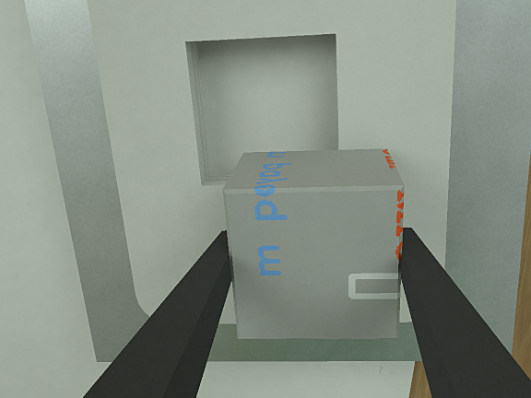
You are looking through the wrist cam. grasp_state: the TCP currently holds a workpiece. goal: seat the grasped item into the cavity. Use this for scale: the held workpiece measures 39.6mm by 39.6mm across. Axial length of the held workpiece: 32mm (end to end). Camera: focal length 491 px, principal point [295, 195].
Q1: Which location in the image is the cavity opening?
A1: [265, 113]
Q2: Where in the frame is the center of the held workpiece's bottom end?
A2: [316, 215]
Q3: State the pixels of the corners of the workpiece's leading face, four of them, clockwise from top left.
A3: [247, 154], [383, 150], [381, 272], [256, 273]
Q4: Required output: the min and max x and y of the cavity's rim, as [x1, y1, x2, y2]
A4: [185, 33, 339, 185]
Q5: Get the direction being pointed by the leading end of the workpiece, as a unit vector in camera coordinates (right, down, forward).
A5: [0.05, -0.35, 0.94]
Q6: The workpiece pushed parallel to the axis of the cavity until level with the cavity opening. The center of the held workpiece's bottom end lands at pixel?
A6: [316, 214]
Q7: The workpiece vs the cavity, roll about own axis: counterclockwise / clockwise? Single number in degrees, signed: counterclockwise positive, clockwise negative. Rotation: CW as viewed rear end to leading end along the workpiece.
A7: -1
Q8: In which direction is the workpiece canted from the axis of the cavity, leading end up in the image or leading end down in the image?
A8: up
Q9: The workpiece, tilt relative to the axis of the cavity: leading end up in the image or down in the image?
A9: up
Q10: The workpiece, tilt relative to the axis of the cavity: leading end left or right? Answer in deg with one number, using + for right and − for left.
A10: -1
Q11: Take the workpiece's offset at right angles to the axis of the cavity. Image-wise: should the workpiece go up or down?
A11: Up
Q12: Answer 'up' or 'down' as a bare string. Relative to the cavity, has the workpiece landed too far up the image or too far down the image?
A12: down
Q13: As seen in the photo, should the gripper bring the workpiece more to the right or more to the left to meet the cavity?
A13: It should bring it more to the left.
